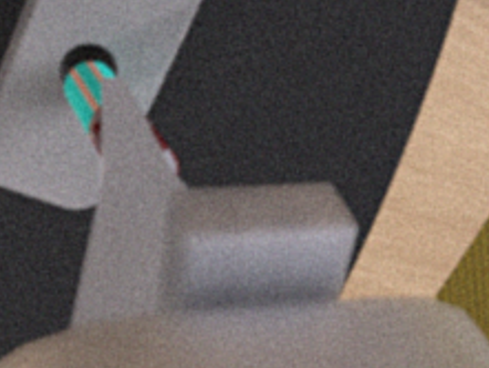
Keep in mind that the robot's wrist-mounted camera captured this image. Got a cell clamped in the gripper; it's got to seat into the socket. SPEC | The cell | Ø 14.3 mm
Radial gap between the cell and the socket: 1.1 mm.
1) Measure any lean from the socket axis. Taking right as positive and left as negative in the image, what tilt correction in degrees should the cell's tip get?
12°

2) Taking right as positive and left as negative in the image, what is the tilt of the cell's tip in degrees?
-12°

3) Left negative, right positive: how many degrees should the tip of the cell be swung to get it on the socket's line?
12°

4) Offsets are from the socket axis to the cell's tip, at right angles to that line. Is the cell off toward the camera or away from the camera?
away from the camera

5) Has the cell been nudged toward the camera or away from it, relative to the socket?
Away from it
